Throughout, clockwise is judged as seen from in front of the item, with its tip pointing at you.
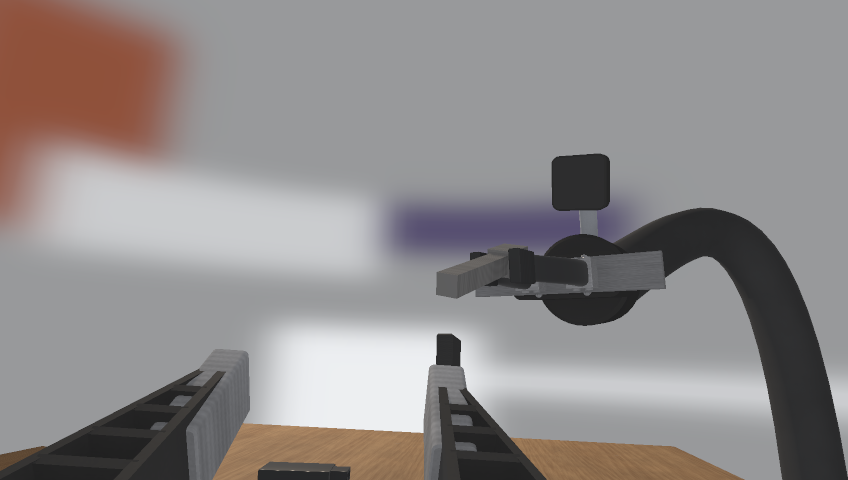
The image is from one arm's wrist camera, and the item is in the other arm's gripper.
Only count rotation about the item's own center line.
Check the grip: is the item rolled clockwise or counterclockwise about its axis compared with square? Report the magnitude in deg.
Clockwise, 12°
